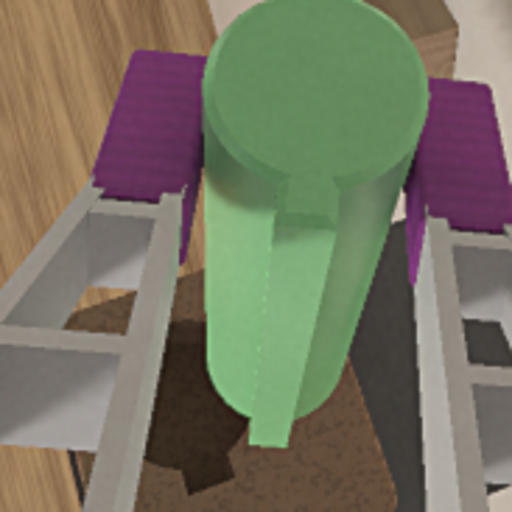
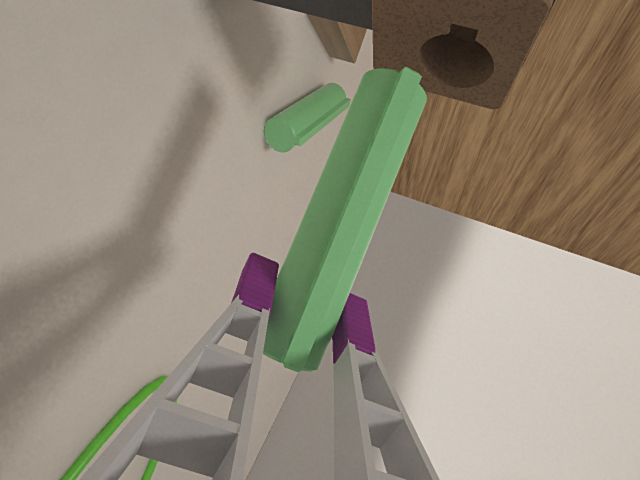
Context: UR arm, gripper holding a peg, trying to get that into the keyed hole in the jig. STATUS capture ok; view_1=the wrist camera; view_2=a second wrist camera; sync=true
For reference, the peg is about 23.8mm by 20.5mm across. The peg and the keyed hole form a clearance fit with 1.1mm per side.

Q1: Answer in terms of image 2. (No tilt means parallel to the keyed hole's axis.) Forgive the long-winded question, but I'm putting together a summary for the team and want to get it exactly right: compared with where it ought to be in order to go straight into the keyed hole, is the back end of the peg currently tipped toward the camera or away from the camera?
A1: Away

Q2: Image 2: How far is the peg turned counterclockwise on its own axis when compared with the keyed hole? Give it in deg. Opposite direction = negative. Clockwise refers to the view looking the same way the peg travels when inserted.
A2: -24.2

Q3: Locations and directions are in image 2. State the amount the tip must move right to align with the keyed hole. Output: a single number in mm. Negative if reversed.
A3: 13.8

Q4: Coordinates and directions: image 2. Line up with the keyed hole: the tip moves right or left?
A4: Right

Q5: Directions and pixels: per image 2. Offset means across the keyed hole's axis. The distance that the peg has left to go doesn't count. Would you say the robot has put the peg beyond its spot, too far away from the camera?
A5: Yes

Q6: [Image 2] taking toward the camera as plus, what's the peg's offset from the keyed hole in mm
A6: -0.7 mm
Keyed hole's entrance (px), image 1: x=184, y=392
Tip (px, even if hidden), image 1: x=275, y=352
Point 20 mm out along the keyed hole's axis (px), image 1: x=184, y=367
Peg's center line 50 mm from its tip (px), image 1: x=295, y=226
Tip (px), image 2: x=394, y=88
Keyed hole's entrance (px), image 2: x=455, y=63
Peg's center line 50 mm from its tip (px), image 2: x=331, y=241
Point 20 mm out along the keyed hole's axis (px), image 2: x=432, y=119
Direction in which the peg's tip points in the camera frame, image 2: [0.38, -0.92, 0.11]
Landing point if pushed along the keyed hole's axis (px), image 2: x=411, y=48
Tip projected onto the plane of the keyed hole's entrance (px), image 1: x=269, y=370

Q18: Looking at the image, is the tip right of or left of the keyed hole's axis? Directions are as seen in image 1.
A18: Right

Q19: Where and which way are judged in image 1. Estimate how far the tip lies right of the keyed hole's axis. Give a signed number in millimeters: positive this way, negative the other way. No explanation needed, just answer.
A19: 13.4

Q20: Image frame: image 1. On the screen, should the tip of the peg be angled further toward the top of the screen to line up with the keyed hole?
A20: Yes

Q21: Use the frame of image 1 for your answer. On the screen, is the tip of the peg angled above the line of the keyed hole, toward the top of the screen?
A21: No
